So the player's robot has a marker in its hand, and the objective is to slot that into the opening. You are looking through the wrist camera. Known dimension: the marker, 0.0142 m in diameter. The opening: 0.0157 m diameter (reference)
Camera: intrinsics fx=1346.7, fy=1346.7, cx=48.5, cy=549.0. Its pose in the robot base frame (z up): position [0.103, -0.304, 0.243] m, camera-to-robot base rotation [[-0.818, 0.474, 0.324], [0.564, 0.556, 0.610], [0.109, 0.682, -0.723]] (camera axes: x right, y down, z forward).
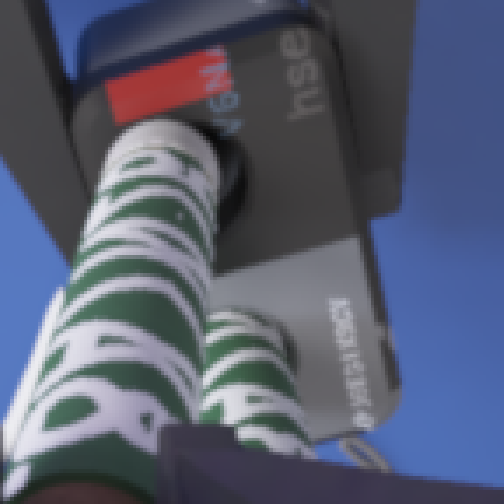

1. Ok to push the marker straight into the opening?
No. Tilt the marker's back end 6 deg to the right, pivoting on its leading end. Shift the marker 2.9 mm to the right and 3.4 mm away from the viewer. Then slide it straight in.
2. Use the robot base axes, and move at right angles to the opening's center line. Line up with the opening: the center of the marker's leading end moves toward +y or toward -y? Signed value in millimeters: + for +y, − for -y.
4.1
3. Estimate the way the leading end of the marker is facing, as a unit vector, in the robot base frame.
[-0.08, 0.29, -0.95]
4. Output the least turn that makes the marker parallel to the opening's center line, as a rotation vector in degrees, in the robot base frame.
[-3, -5, -1]
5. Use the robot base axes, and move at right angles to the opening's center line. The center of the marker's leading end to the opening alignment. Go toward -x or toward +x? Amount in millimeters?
-x, 1.4 mm
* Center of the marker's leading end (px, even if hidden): [161, 176]
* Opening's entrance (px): [187, 189]
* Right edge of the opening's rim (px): [248, 176]
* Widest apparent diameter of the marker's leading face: 97 px
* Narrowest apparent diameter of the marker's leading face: 95 px
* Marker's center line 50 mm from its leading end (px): [131, 330]
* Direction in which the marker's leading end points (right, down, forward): [0.13, -0.53, 0.84]
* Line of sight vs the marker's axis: 17 deg
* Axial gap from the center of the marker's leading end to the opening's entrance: 3.3 mm
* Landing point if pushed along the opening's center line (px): [160, 168]
